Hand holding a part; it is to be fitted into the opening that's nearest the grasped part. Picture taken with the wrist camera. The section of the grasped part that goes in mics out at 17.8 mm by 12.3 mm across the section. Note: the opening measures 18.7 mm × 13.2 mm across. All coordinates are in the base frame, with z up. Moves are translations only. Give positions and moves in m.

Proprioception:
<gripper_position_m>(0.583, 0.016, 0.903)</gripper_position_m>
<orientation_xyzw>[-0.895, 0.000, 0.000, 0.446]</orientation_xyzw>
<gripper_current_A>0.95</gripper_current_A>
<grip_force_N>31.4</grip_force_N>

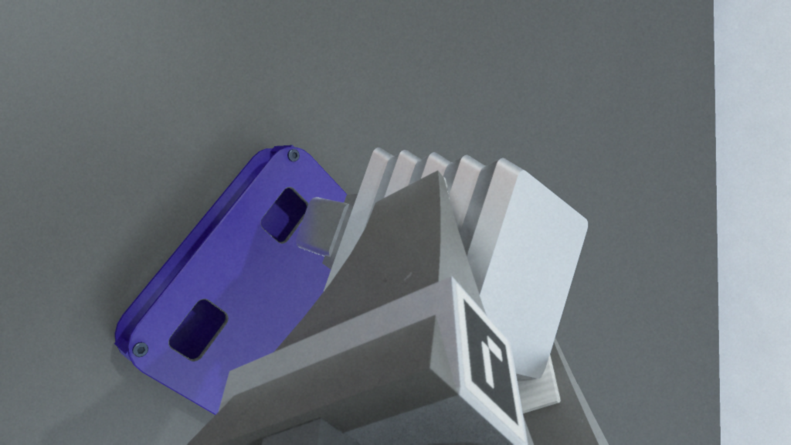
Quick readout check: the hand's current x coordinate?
0.583

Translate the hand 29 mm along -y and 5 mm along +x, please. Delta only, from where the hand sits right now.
(0.005, -0.029, 0.000)
